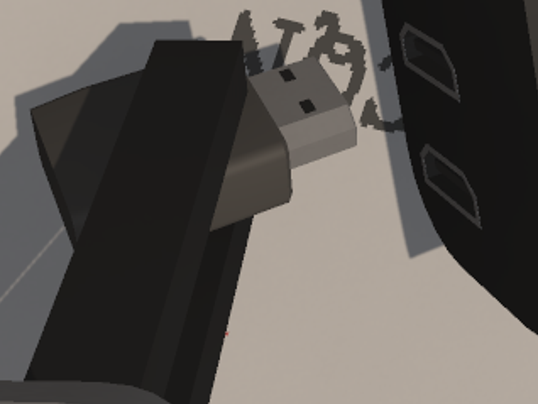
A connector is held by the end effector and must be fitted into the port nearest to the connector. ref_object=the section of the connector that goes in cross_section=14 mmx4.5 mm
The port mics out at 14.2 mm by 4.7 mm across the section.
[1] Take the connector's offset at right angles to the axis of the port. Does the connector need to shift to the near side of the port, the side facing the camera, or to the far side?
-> far
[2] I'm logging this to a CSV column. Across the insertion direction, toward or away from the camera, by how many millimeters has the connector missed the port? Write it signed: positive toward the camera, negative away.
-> 0.9
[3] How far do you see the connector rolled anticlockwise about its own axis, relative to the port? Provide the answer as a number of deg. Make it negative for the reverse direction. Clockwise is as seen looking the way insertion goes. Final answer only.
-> -18.8
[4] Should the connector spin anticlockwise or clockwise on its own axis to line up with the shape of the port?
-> Anticlockwise
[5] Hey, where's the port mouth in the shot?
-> (427, 57)
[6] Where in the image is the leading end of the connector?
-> (333, 94)
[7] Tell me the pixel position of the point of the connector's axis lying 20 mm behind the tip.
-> (163, 151)
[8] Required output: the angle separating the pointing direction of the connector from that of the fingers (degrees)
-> 60.2
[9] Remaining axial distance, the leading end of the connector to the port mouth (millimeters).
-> 12.7 mm
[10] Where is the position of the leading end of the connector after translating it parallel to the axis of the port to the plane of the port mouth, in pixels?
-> (431, 61)
